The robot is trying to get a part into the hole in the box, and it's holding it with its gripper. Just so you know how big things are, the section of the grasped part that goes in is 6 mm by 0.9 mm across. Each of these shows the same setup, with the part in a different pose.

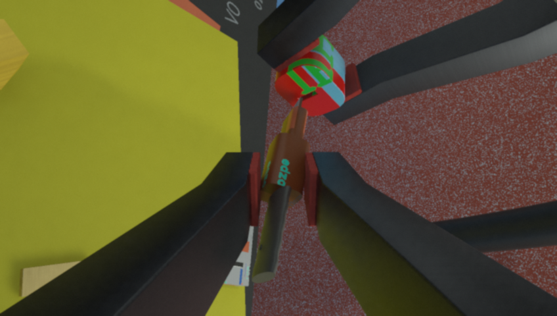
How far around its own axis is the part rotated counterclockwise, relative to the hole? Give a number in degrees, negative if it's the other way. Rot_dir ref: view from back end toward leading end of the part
28

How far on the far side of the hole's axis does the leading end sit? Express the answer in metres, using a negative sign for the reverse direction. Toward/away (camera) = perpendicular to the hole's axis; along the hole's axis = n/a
0.0026

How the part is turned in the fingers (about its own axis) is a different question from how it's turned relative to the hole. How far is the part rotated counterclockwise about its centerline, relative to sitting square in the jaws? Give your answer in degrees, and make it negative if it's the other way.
-22
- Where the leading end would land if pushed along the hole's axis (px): [298, 100]
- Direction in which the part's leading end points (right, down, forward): [0.17, -0.80, 0.57]
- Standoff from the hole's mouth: 0.0010 m

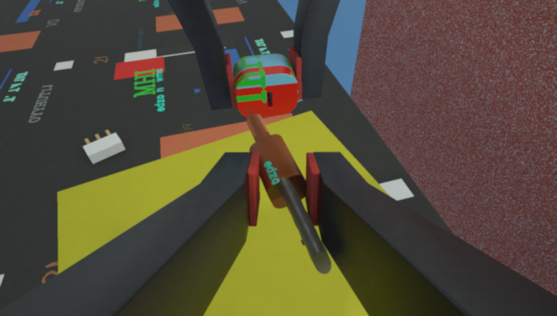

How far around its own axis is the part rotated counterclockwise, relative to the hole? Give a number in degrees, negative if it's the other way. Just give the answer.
15

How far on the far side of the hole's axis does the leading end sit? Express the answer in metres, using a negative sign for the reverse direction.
-0.0019

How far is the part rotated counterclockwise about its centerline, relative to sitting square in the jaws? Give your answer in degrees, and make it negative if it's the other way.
16
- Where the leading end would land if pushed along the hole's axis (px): [248, 100]
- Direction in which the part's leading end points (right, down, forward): [-0.34, -0.66, 0.67]
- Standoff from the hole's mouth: 0.0097 m

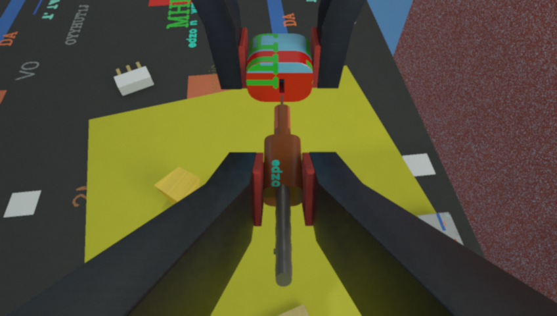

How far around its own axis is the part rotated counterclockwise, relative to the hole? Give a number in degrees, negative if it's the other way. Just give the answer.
0

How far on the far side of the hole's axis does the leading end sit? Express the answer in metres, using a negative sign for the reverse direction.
0.0000

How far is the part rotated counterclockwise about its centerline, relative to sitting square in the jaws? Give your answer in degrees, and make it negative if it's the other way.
0
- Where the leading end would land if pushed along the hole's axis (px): [281, 86]
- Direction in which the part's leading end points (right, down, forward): [0.00, -0.82, 0.57]
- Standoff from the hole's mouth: 0.0072 m

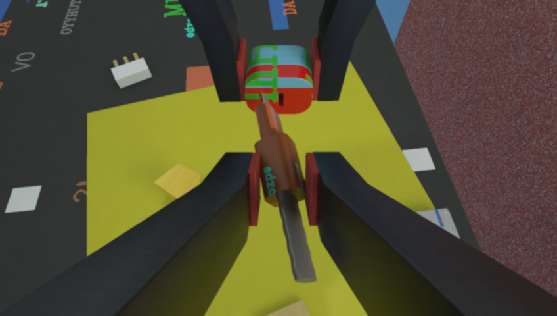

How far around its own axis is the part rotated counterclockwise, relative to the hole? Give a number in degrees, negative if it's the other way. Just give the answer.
24

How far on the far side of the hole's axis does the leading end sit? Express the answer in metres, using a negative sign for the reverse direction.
-0.0046

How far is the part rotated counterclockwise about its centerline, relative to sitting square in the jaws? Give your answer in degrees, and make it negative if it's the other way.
23
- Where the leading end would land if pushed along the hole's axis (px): [263, 90]
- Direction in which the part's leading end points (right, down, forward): [-0.20, -0.86, 0.47]
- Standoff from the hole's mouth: 0.0026 m
